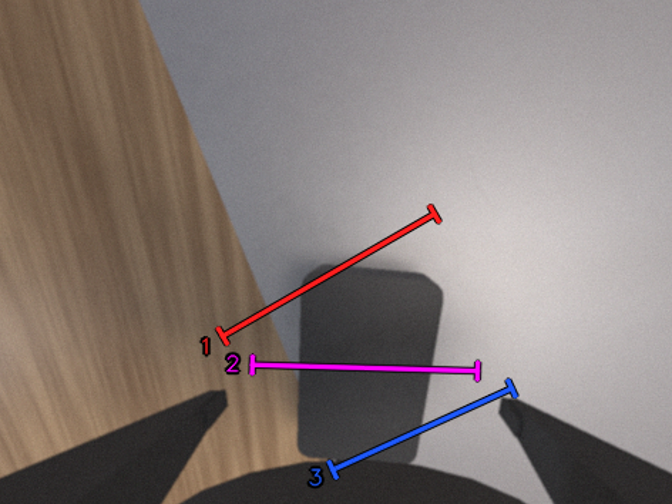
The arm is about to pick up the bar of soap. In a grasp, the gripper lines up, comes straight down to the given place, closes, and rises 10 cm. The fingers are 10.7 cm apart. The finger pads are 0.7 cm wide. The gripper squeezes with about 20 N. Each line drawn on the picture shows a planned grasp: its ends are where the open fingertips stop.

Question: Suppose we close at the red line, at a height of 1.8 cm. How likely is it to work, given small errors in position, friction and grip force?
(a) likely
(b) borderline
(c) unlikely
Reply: c
